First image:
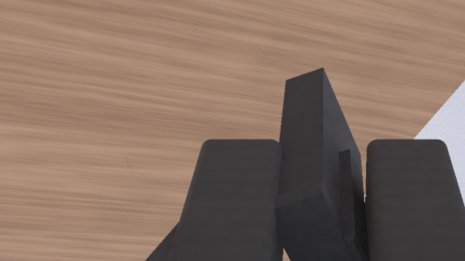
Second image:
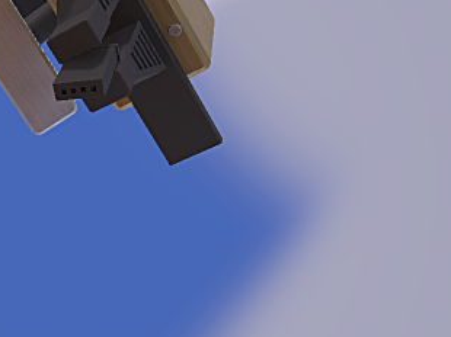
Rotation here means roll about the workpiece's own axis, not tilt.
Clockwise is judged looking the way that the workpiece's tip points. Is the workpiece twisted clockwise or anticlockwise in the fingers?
anticlockwise

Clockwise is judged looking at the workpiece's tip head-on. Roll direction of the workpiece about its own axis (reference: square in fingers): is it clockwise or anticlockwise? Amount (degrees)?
21° clockwise

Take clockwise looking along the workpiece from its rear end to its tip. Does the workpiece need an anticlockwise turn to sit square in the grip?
no

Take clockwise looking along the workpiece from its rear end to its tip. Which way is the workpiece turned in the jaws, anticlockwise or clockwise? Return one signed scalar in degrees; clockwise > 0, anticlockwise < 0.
-21
